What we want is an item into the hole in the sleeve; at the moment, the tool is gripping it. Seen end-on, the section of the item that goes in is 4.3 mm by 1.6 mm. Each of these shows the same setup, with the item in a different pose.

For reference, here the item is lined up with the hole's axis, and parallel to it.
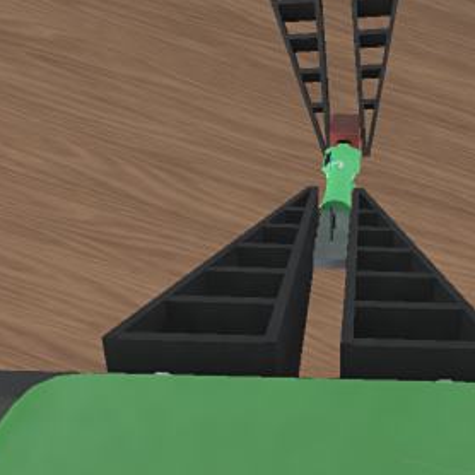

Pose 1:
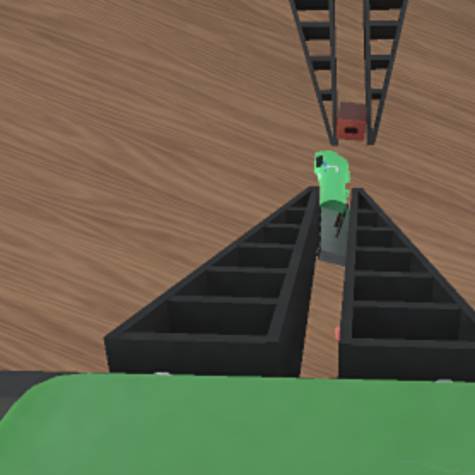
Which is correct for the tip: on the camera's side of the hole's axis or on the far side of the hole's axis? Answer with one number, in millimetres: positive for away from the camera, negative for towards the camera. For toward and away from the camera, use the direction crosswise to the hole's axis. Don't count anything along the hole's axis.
5.7
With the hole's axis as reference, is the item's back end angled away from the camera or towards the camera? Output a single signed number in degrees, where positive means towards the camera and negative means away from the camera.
3
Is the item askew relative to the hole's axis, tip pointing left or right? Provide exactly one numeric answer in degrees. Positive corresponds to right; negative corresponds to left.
-3
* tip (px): [331, 152]

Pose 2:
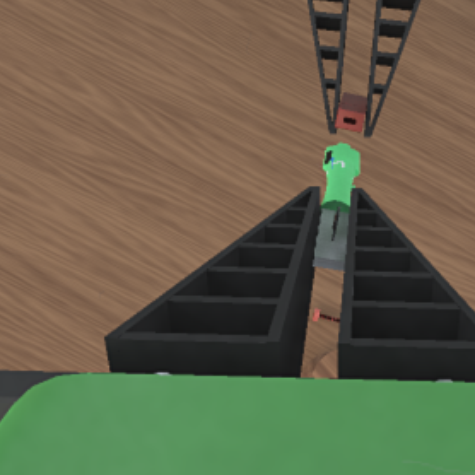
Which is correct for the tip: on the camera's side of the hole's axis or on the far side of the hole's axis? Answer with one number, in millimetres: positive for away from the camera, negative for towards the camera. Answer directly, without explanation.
2.5
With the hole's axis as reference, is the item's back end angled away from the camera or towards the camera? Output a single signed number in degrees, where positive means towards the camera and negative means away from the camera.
1
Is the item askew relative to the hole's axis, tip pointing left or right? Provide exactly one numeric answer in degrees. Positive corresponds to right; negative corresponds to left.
-2
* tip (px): [344, 145]

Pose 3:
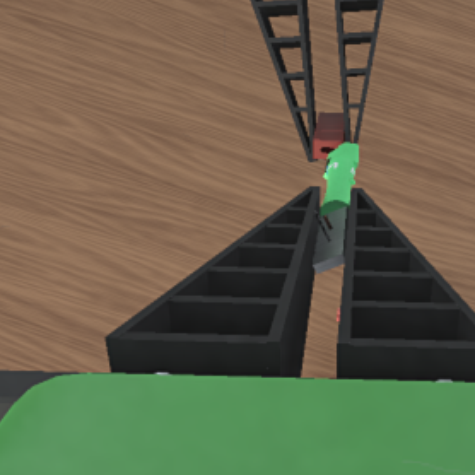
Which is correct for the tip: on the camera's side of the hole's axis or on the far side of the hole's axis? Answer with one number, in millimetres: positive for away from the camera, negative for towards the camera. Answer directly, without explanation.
-3.0
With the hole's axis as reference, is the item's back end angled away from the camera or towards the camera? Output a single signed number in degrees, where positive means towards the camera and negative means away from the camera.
7
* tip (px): [344, 145]

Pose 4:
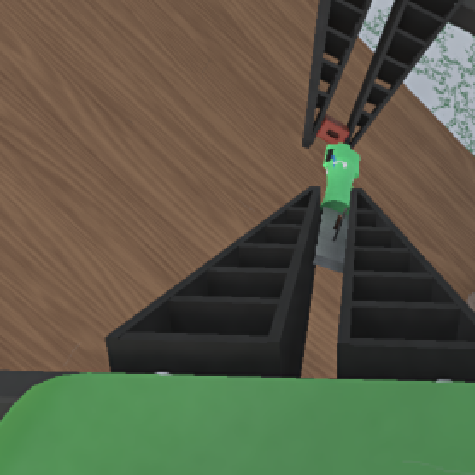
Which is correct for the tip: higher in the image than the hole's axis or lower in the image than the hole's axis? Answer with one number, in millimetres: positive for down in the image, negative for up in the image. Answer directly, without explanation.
1.3
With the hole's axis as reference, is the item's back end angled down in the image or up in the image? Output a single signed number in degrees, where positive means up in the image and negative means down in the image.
-10
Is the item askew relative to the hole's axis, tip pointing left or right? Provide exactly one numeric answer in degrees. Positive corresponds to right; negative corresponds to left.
4
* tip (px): [344, 145]

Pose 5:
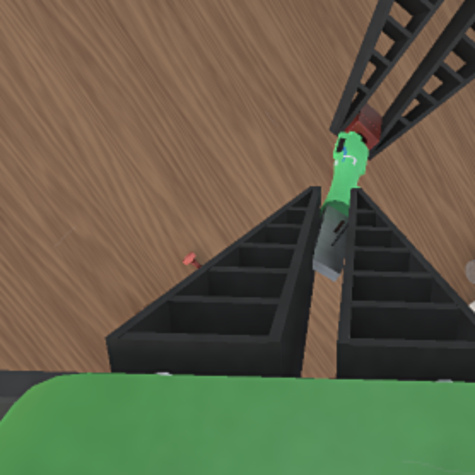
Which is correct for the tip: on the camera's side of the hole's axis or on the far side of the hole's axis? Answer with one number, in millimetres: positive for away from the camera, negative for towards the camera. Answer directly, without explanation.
-1.4
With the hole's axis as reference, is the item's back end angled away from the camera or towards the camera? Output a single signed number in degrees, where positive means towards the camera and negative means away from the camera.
0
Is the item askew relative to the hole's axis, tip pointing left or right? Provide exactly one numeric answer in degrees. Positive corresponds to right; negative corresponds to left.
0
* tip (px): [355, 134]

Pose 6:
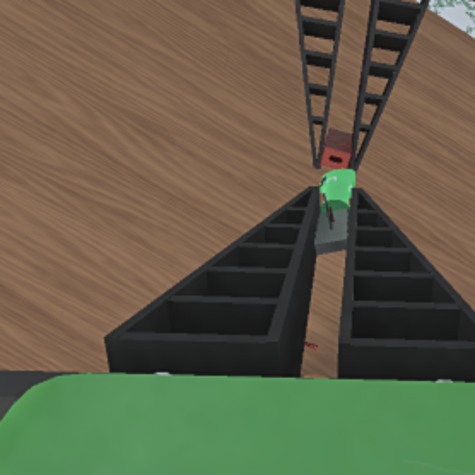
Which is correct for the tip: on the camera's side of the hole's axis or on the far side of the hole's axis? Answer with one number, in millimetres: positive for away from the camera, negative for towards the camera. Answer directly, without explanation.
-2.4
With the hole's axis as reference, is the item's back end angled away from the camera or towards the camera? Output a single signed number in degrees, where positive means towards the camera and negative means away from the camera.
9
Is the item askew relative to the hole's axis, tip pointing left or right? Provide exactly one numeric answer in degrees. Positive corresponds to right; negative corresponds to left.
0
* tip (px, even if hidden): [338, 171]
